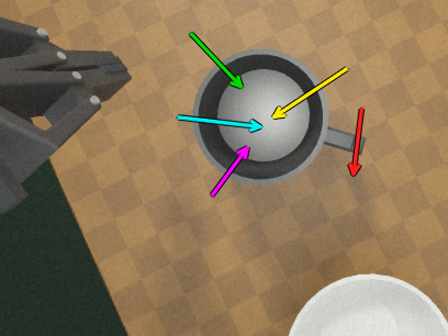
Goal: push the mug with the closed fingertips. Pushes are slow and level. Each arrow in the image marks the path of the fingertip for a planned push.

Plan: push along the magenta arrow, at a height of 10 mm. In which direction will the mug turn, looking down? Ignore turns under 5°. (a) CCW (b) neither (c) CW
b
